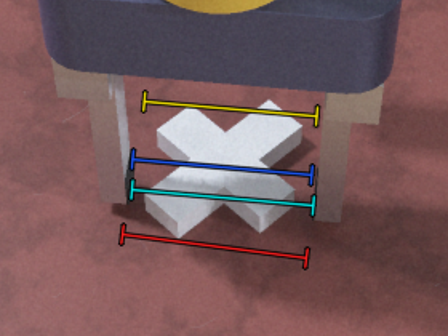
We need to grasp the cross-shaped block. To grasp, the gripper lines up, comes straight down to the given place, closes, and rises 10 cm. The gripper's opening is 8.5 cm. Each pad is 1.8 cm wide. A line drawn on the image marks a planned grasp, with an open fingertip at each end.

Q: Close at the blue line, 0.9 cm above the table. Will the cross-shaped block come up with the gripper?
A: Yes.
